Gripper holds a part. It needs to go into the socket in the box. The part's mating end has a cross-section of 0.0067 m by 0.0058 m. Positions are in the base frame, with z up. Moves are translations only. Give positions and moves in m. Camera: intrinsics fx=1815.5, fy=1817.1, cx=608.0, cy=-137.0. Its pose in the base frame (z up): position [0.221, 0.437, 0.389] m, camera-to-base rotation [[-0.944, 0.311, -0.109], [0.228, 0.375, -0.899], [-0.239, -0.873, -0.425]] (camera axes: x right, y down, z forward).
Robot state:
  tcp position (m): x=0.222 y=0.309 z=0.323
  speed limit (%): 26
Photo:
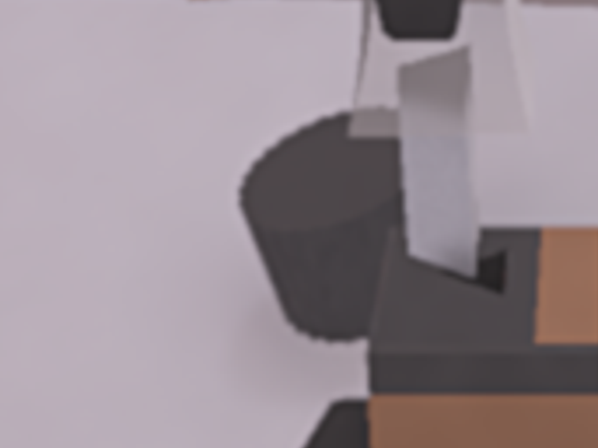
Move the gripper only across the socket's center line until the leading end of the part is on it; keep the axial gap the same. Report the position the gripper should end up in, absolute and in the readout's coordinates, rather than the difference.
x=0.219 y=0.302 z=0.322

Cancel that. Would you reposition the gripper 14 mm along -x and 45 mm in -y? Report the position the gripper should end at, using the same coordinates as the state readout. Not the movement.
x=0.208 y=0.264 z=0.323
